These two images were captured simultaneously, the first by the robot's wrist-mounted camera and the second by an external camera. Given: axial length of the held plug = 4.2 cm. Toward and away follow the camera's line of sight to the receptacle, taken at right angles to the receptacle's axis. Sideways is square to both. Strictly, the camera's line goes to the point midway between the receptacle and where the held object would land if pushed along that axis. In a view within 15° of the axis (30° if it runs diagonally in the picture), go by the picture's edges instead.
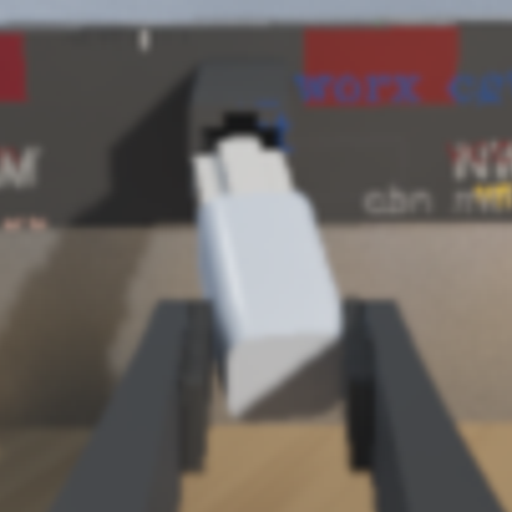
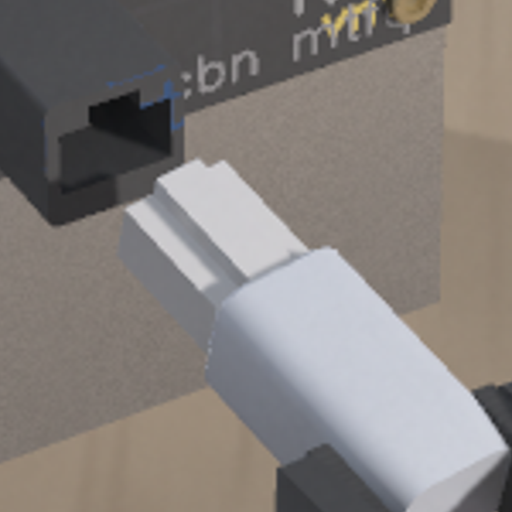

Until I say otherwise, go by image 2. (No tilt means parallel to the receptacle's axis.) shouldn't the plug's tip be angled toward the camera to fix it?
no

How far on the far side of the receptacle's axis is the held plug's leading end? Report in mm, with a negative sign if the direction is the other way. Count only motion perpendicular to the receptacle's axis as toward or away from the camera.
-0.1
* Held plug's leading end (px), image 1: (237, 173)
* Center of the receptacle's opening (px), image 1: (241, 150)
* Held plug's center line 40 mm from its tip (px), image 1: (283, 365)
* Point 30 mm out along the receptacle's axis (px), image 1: (235, 224)
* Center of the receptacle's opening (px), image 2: (115, 146)
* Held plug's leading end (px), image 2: (168, 206)
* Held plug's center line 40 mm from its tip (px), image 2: (437, 496)
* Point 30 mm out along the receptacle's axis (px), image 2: (275, 318)
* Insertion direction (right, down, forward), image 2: [-0.47, -0.56, 0.68]
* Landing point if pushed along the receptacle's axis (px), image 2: (114, 147)
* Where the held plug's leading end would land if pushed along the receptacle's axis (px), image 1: (239, 150)

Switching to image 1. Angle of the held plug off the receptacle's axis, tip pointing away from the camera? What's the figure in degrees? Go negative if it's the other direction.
-13

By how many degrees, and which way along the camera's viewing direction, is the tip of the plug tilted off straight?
13° toward the camera

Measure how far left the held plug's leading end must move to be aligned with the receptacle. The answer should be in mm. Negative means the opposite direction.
-0.2
